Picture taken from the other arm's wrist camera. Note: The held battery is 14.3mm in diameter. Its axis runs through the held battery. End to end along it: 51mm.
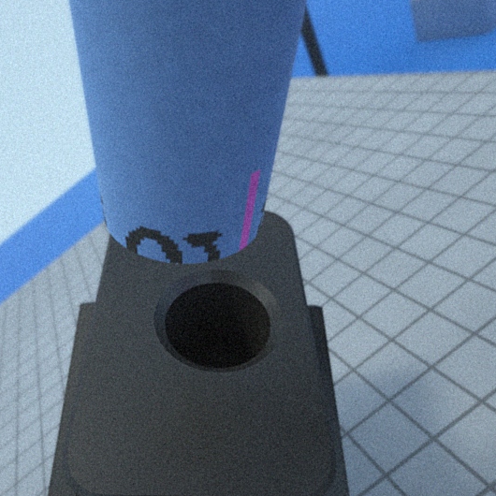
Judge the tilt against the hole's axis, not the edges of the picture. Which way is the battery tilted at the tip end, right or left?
Left
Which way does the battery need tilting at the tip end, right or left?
Right
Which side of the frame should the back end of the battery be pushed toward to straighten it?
Left
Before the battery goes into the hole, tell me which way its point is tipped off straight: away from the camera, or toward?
Toward
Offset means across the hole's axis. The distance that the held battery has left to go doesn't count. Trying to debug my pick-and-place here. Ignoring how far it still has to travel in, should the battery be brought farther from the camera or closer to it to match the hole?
Farther
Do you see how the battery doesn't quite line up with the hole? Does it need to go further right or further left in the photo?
It needs to go further right.
